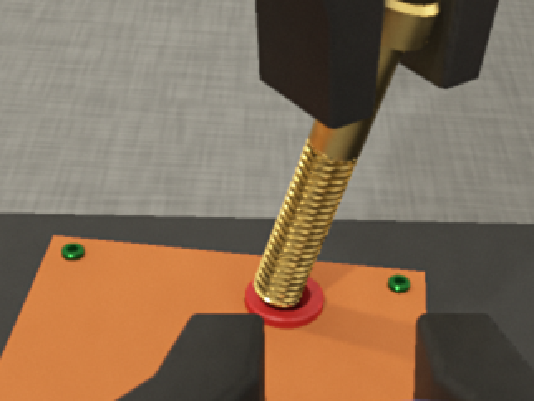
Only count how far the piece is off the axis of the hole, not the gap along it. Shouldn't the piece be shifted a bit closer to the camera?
No
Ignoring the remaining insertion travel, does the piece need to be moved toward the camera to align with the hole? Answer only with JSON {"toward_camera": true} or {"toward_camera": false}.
{"toward_camera": false}
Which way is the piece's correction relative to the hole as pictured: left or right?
Right
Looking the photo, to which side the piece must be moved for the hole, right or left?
Right
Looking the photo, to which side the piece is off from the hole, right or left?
Left
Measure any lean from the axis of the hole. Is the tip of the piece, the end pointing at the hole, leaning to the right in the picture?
No
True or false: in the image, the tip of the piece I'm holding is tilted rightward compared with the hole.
False
